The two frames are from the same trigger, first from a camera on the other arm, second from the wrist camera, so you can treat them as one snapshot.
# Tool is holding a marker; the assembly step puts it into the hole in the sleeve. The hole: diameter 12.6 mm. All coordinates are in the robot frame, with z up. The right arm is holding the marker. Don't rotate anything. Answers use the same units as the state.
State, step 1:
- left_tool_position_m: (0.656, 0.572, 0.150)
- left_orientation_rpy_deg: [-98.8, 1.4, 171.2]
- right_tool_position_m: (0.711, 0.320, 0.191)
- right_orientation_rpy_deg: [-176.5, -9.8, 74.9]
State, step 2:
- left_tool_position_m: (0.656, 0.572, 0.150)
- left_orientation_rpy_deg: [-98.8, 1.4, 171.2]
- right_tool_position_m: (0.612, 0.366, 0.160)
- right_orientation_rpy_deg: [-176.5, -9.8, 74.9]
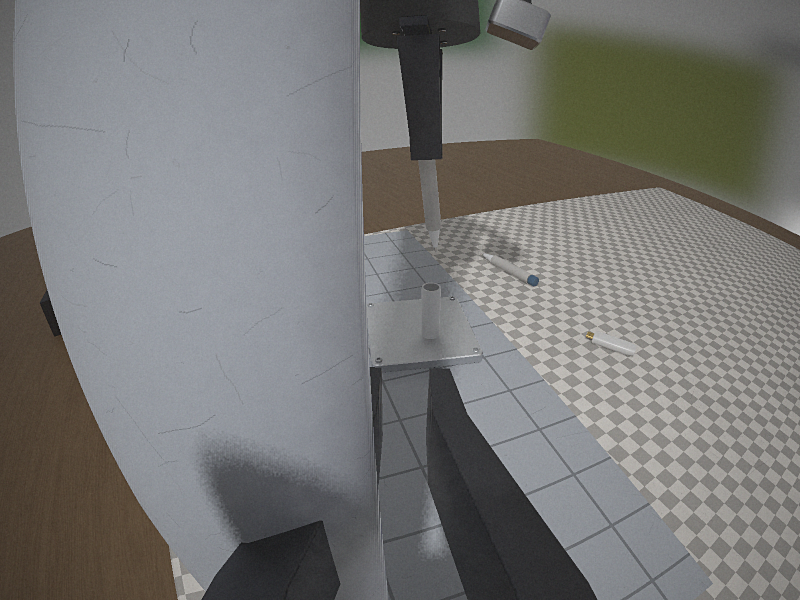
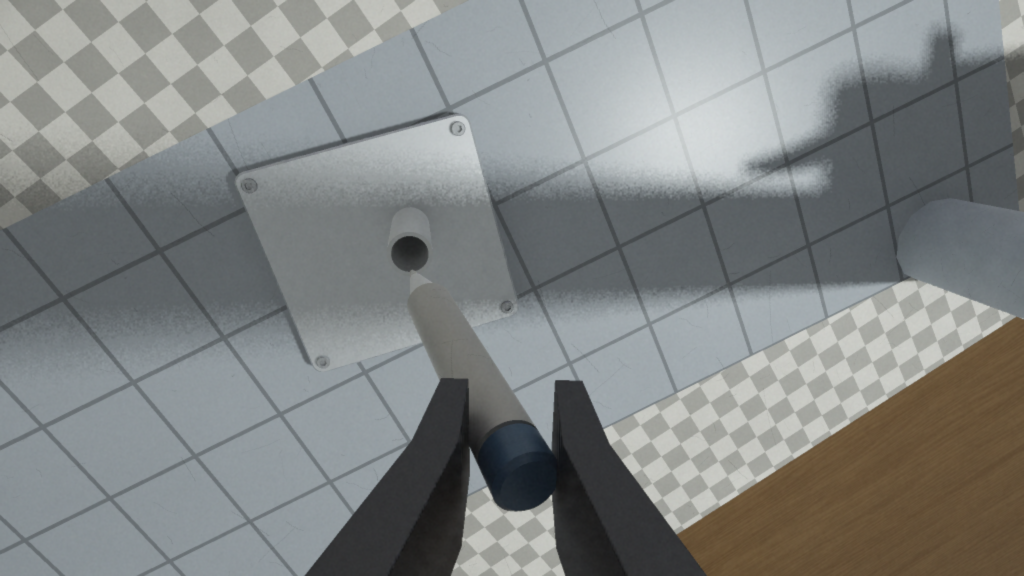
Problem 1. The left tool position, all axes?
(0.656, 0.572, 0.150)
